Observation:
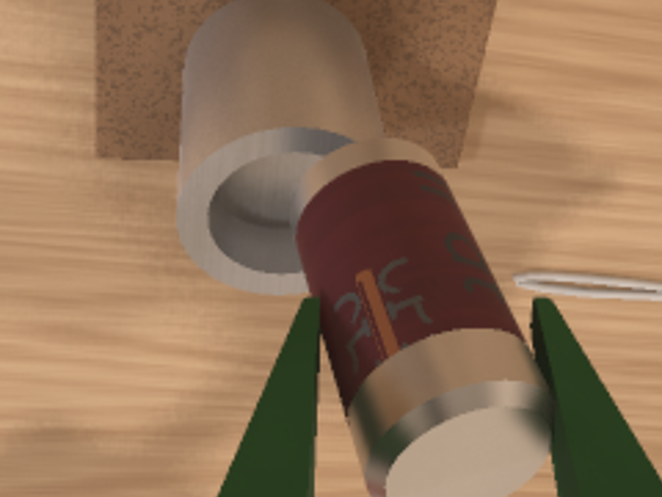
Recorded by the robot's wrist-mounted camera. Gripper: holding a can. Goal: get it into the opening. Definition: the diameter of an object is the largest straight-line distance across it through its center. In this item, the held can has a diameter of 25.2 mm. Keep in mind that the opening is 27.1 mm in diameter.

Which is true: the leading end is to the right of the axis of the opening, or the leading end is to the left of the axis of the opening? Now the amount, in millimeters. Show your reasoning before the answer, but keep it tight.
Leading end at [363, 191], opening at [289, 215]
Gap along the axis ≈ 5.6 mm
Pushed straight in, it lands at [359, 169]
Its miss has a component of 75.8 px to the right
Scale that way ≈ 6.03 px/mm
Offset = 75.8 / 6.03 = 12.6 mm
Answer: right, 12.6 mm
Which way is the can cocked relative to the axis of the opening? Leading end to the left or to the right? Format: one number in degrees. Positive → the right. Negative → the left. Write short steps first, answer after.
Leading end at [363, 191]
30 mm back along its center line: [422, 342]
If it were straight, that would be at [391, 342]
The difference has a component of 30.7 px to the right
At about 7.44 px/mm, that's 30.7 / 7.44 = 4.1 mm
Its tail end leans asin(4.1 / 30) = 8° that way, so its leading end points to the left
Answer: -8
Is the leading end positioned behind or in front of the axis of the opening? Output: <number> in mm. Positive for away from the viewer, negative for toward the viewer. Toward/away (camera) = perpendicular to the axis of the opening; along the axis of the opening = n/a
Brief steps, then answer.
Leading end at [363, 191], opening at [289, 215]
Gap along the axis ≈ 5.6 mm
Pushed straight in, it lands at [359, 169]
Its miss has a component of 36.0 px toward the viewer
Scale that way ≈ 4.57 px/mm
Offset = 36.0 / 4.57 = 7.9 mm
Answer: -7.9
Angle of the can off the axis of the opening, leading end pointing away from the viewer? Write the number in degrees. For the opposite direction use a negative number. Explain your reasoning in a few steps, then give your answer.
Leading end at [363, 191]
30 mm back along its center line: [422, 342]
If it were straight, that would be at [391, 342]
The difference has a component of 6.4 px away from the viewer
At about 5.03 px/mm, that's 6.4 / 5.03 = 1.3 mm
Its tail end leans asin(1.3 / 30) = 2° that way, so its leading end points toward the viewer
Answer: -2
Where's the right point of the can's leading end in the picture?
[426, 176]
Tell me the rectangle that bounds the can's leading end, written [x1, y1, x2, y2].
[298, 140, 426, 240]
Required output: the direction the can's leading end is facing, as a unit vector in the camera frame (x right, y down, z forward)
[-0.26, -0.52, 0.81]
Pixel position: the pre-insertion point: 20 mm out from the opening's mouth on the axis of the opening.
[297, 307]
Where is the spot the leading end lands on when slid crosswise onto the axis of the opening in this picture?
[291, 239]
